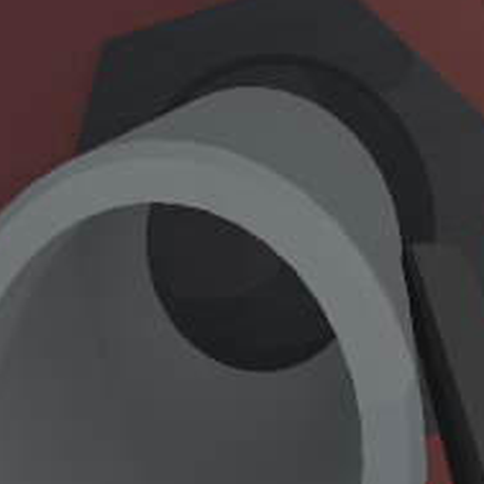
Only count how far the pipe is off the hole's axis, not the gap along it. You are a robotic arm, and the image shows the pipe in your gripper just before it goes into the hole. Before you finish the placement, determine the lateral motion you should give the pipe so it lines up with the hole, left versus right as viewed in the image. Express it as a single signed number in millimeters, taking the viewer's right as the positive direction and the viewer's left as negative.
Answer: +4.2 mm

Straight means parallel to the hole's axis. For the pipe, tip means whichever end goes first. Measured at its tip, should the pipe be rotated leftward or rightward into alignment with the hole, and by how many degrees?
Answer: Leftward, 10.4°

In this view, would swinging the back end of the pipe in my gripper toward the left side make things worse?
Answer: Yes
